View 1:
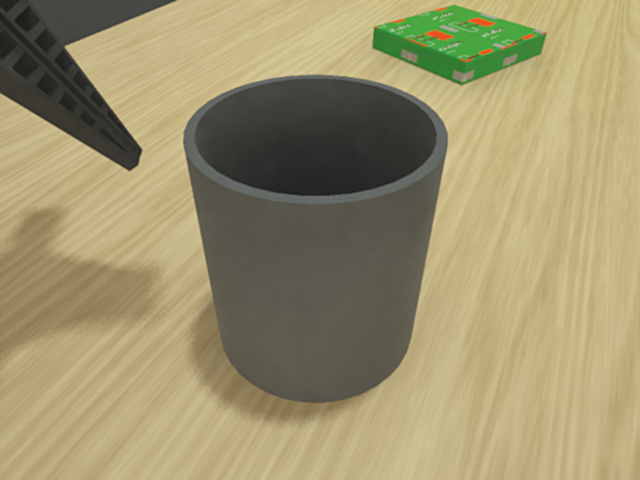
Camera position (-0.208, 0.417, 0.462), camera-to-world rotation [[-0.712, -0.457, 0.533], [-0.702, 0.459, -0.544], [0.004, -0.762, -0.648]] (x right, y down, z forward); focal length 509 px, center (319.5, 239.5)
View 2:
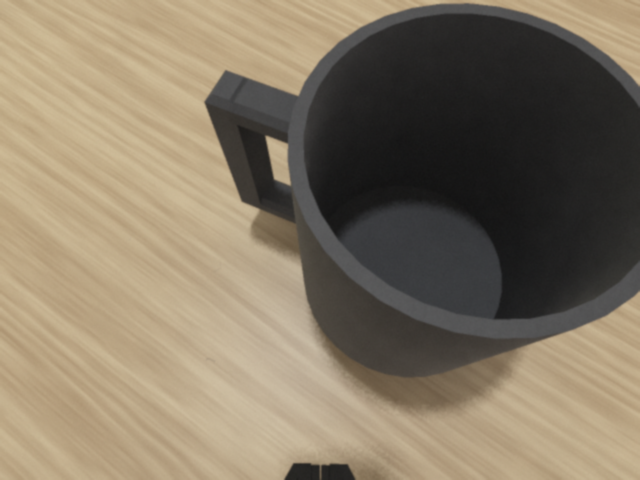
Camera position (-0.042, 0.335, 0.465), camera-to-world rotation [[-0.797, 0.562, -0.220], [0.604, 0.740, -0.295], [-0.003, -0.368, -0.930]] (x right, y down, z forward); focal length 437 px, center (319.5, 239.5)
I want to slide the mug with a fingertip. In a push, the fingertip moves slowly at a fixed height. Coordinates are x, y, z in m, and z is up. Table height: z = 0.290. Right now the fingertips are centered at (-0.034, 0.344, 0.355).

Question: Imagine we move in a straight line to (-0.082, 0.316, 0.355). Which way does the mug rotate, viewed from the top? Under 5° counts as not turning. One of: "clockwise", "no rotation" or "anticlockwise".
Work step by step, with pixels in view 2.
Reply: The push goes from (320, 472) to (401, 256).
In view 2, it goes mostly up.
The center of mass is at (408, 229). Projected to the push's height, it's at (425, 194).
The push's line passes through the center of mass.
Pushing up, through the center of mass, slides it with almost no turn.
Answer: no rotation

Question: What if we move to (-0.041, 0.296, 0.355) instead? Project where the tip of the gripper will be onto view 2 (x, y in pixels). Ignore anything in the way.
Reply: (230, 287)

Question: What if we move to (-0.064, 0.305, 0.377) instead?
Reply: (319, 229)

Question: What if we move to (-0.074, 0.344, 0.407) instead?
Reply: (557, 319)

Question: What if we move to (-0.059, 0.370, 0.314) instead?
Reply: (436, 475)

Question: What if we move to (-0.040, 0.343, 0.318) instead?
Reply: (334, 440)

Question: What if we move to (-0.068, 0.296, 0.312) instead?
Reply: (314, 275)

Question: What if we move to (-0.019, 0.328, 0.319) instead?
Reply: (249, 442)
